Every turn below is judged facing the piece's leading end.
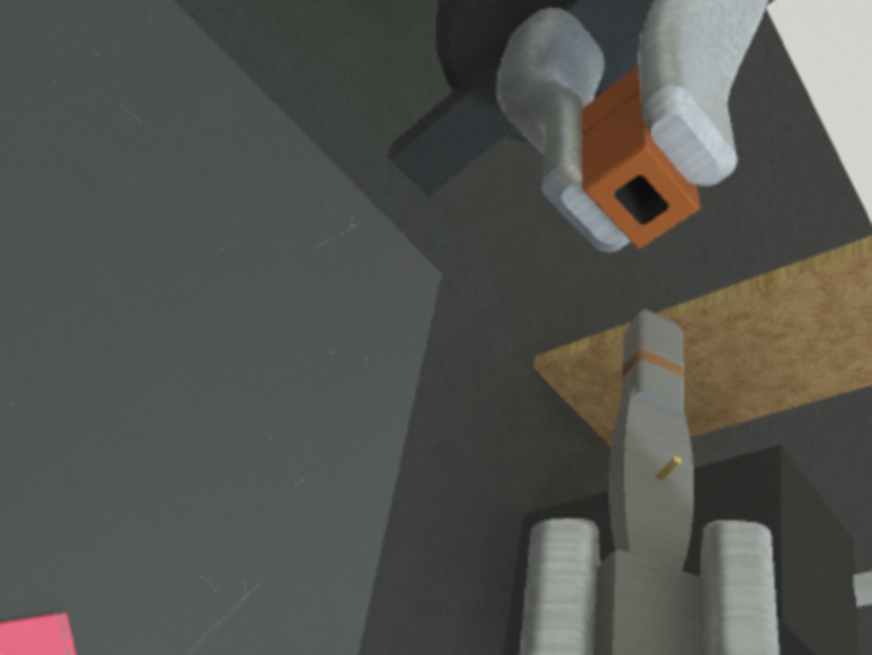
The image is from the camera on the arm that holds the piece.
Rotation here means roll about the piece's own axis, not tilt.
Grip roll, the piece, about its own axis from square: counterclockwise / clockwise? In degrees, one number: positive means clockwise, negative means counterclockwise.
-30.6
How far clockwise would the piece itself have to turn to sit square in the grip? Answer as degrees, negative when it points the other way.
30.6
